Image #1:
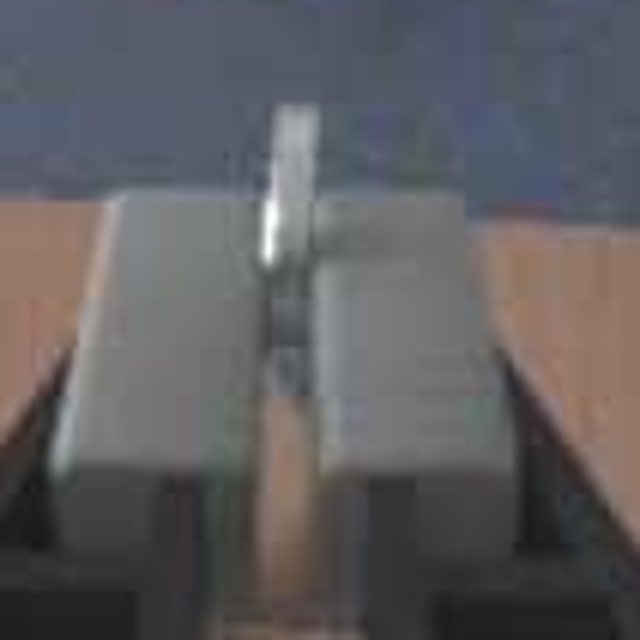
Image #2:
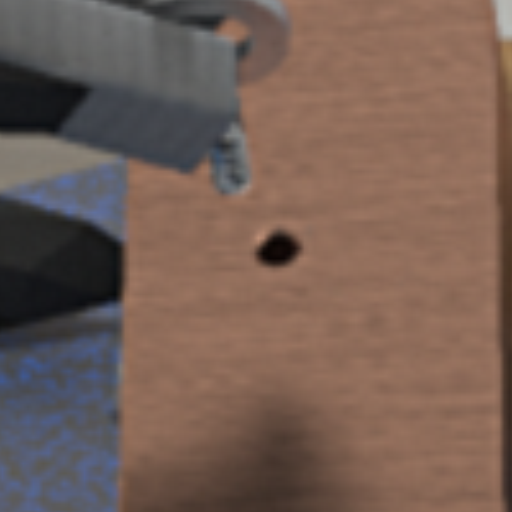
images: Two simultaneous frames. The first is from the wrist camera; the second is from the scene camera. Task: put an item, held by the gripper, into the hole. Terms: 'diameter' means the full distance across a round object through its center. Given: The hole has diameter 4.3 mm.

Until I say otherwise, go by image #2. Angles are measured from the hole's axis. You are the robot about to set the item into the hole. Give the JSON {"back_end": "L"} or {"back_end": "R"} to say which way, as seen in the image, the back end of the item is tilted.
{"back_end": "R"}

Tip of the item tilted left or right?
Left

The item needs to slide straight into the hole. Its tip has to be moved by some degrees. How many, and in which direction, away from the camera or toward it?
1.9 degrees, toward the camera.

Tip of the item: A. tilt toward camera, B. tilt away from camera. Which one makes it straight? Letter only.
A

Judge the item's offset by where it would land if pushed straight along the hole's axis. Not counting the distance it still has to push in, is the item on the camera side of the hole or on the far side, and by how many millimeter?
On the camera side, 5.2 mm.

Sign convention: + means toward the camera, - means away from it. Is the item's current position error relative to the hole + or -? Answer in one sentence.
The error is +.
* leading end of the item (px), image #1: (289, 388)
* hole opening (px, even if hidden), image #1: (230, 443)
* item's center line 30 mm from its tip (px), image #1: (292, 187)
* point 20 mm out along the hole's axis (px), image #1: (215, 354)
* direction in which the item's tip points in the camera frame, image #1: [0.00, 0.54, 0.84]
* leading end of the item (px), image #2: (231, 179)
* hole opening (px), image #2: (277, 248)
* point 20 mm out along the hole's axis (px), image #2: (252, 129)
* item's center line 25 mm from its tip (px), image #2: (207, 28)
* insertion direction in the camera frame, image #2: [0.13, 0.60, 0.79]
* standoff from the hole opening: 19.5 mm
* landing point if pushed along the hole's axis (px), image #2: (255, 294)
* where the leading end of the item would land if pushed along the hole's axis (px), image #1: (295, 471)

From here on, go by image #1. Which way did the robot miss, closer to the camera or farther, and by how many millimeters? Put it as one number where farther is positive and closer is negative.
-3.2 mm

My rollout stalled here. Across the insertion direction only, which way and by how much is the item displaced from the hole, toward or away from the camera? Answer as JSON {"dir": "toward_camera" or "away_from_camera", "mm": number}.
{"dir": "toward_camera", "mm": 3.2}
